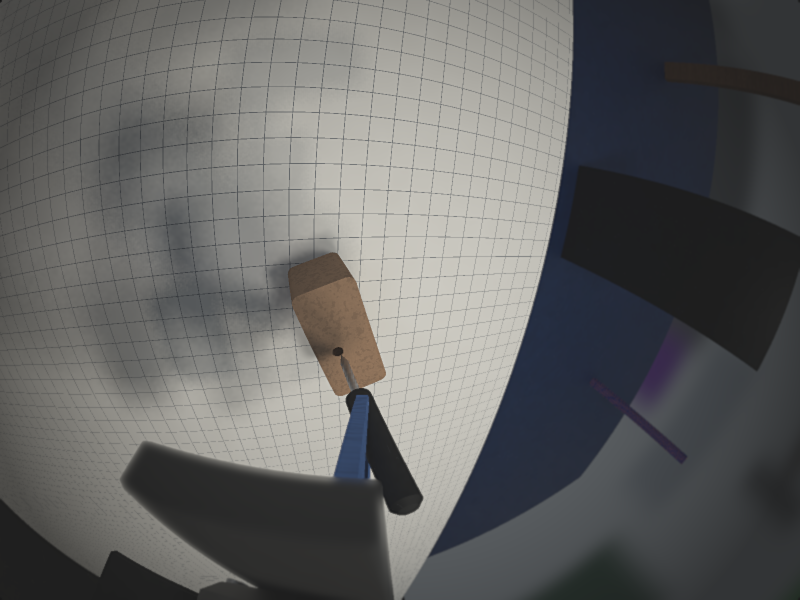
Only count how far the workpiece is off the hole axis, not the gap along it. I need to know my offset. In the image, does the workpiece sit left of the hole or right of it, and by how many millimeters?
Right of it, 1.0 mm
